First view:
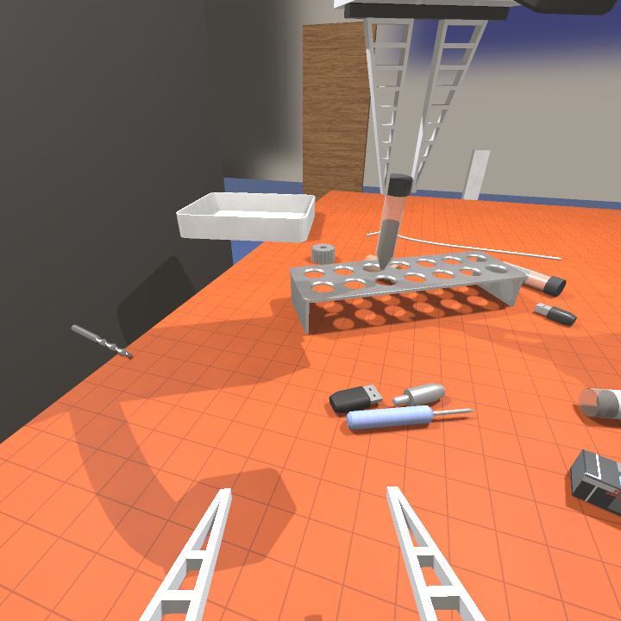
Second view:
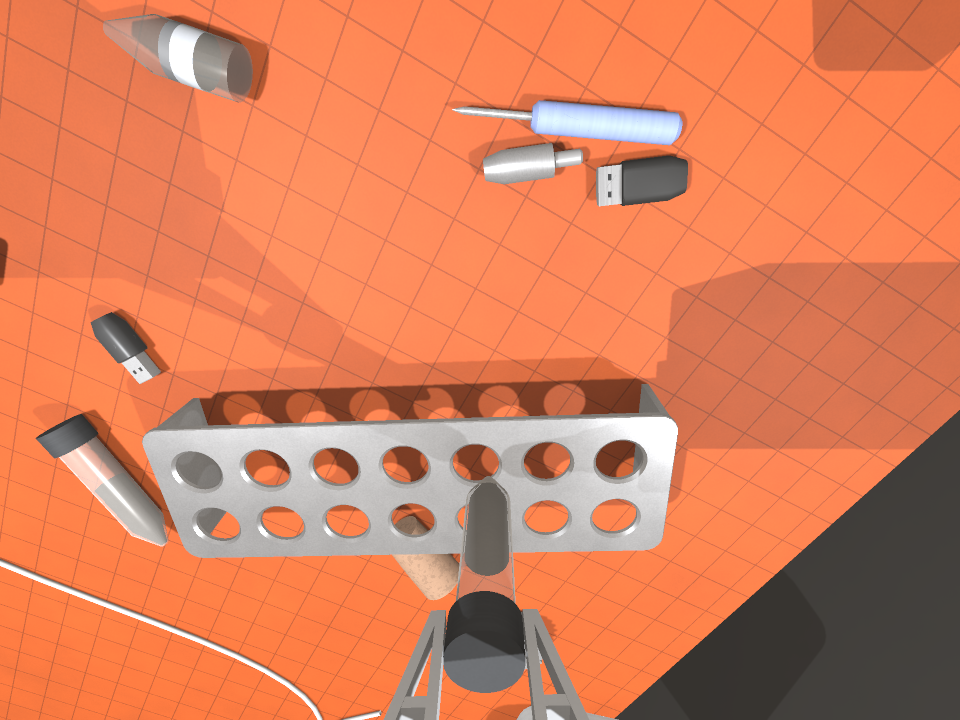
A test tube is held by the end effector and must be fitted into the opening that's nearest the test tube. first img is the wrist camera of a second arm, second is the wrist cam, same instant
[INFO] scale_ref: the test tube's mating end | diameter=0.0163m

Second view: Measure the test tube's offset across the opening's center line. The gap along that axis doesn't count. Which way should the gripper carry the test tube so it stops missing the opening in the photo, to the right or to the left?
It should carry it to the left.

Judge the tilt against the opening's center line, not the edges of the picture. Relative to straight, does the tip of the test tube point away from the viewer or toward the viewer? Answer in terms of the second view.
away

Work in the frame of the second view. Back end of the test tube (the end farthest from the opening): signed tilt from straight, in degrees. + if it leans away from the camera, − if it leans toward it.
-6°

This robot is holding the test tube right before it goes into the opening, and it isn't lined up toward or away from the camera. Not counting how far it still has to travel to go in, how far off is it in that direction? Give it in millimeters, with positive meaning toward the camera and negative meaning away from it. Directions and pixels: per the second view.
+1.6 mm
